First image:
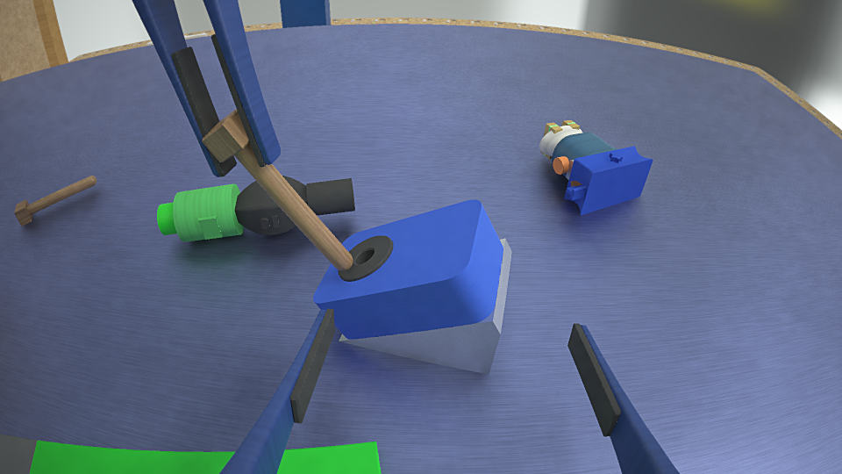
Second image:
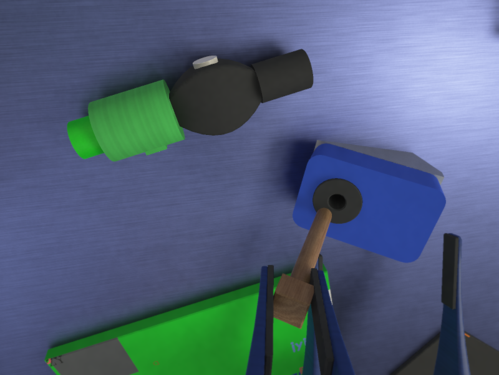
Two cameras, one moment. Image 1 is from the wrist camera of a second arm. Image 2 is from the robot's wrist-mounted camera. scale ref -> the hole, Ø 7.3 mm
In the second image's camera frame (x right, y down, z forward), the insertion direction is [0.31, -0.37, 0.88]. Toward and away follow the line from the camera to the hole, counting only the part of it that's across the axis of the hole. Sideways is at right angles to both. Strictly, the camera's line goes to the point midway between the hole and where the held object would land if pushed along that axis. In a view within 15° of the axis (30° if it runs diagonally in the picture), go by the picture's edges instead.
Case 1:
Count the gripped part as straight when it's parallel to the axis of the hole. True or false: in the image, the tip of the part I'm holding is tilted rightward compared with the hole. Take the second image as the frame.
True
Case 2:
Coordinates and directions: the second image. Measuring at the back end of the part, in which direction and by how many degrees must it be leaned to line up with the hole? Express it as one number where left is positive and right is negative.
-2°
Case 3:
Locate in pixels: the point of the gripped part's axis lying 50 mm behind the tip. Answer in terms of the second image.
(297, 285)
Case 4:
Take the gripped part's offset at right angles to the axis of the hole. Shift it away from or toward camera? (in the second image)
Toward
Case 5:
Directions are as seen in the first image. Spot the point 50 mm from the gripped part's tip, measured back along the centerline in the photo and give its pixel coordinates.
(247, 152)
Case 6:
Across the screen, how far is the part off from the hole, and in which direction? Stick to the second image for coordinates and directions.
3.6 mm to the left
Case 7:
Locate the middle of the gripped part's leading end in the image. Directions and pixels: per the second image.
(325, 211)
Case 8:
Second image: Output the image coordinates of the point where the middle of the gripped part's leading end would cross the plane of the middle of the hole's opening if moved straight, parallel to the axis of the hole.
(325, 210)
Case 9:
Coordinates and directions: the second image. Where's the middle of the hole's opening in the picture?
(336, 202)
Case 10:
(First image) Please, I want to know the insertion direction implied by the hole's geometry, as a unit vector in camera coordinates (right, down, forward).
[0.48, 0.75, 0.46]
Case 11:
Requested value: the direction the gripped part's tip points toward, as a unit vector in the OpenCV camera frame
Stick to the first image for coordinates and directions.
[0.52, 0.69, 0.51]
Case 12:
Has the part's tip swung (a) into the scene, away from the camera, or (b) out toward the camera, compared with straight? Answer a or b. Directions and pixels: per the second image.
b
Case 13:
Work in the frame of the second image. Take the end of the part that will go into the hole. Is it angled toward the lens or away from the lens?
Toward the lens
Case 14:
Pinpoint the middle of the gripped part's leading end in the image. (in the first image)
(348, 267)
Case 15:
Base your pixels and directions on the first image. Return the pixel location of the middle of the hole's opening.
(364, 256)
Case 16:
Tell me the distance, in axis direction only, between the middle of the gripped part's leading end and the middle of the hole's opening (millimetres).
1.1 mm
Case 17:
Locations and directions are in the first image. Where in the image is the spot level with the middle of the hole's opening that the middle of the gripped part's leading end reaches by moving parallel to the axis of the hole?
(350, 269)
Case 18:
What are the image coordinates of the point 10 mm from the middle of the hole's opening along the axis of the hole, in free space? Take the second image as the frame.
(334, 212)
